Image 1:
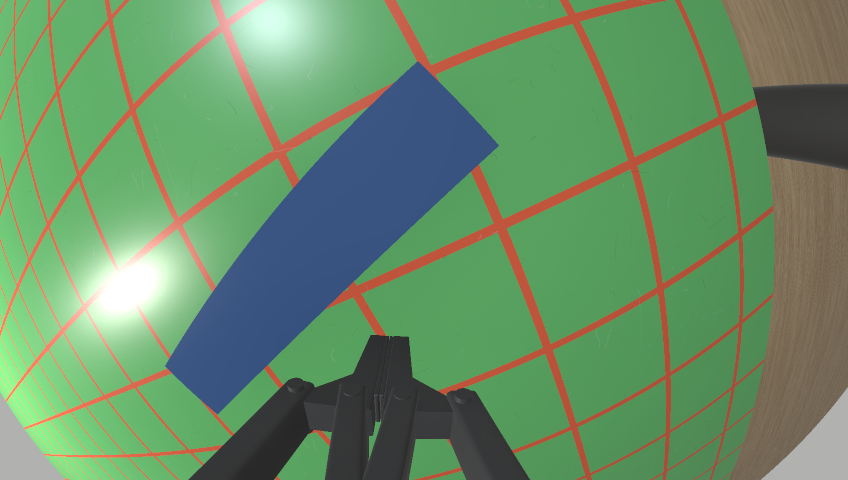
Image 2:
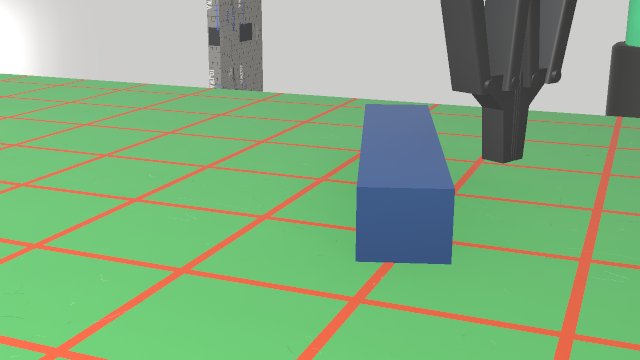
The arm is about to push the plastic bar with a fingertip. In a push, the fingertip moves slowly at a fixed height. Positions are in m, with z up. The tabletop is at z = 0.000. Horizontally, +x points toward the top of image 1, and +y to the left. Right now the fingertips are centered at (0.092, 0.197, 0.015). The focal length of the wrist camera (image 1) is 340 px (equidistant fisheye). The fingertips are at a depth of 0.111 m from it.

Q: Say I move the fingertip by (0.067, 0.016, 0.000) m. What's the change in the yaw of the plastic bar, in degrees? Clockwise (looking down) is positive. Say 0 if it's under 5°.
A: -29
